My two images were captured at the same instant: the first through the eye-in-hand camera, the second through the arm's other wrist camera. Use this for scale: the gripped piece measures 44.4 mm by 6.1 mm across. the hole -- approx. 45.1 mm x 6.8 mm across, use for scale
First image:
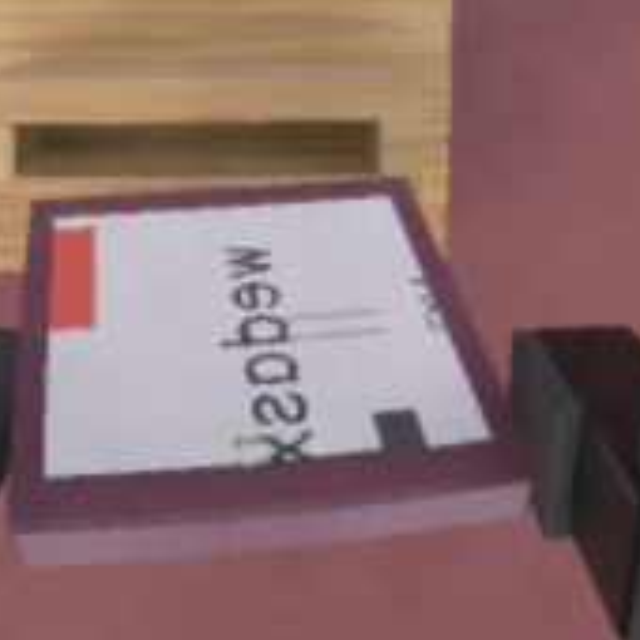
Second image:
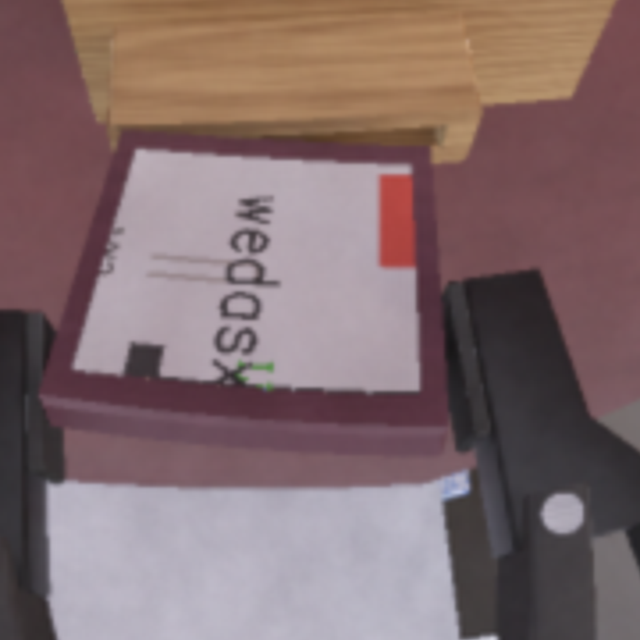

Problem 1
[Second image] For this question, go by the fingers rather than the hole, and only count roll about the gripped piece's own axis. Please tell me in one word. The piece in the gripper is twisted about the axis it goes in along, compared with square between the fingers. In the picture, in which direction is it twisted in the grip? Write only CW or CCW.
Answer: CW

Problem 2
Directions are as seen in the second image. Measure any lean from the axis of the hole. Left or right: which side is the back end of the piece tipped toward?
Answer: Left

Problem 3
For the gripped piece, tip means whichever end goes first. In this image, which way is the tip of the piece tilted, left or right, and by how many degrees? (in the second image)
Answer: Right, 7 degrees

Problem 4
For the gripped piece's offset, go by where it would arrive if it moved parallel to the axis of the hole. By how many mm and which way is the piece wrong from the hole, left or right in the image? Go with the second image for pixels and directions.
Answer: 3.0 mm left

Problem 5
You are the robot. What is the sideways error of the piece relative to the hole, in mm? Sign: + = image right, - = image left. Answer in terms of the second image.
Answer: -3.0 mm

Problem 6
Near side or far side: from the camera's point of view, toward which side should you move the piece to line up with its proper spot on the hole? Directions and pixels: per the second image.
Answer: Far side

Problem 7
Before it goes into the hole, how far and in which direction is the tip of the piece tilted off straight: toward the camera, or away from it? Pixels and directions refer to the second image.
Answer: 21° away from the camera
